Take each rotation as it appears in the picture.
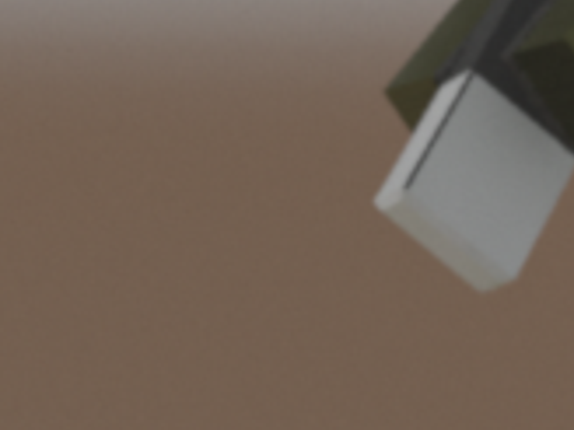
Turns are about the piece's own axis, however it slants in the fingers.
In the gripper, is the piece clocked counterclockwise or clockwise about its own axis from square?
Counterclockwise
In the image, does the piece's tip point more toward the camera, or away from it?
Toward
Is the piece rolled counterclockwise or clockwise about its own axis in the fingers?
Counterclockwise
